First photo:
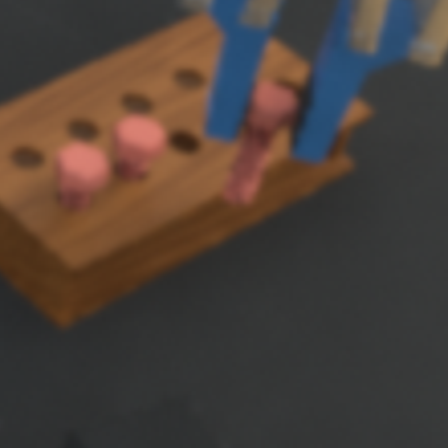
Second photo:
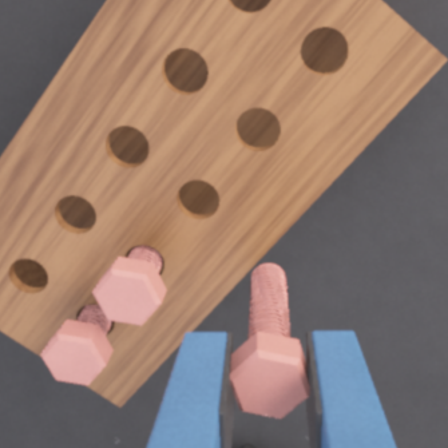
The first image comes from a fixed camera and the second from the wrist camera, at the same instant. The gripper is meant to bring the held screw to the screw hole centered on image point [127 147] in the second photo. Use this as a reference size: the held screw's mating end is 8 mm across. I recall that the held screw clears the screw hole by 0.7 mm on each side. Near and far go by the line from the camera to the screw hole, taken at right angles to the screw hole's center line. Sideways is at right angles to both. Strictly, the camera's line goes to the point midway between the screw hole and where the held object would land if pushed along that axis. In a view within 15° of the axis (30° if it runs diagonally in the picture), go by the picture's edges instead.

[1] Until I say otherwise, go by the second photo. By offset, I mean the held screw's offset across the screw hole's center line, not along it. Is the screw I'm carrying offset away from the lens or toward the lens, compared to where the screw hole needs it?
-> It's offset away from the lens.
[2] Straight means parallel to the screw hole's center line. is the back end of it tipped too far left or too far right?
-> right
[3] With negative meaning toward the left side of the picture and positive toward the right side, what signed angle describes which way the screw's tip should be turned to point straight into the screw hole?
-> +2°
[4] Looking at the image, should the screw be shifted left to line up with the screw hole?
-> Yes
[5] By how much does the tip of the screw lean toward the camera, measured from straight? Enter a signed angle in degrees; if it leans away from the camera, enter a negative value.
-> -2°
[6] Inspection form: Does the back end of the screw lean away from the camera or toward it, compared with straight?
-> The back end leans 2° toward the camera.
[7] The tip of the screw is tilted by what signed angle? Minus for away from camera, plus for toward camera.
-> -2°
